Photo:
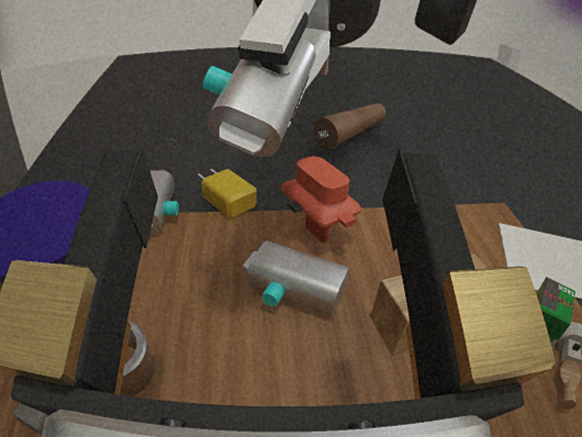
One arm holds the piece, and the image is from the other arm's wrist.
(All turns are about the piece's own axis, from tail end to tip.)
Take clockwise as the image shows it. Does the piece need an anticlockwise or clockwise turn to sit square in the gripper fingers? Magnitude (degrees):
21° anticlockwise

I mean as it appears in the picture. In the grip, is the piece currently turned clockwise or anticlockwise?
Clockwise

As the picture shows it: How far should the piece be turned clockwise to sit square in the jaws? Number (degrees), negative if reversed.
-21

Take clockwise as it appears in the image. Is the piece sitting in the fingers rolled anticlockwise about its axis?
No
